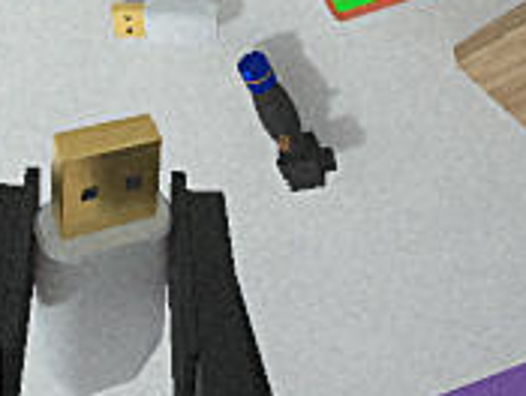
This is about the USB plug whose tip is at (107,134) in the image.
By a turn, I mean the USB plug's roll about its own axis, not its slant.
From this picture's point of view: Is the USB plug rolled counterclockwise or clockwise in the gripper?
Counterclockwise

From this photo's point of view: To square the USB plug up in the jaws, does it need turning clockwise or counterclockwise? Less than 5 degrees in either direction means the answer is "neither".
Clockwise

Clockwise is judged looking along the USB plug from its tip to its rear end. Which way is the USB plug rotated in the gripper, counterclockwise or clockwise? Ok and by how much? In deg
Counterclockwise, 20 degrees
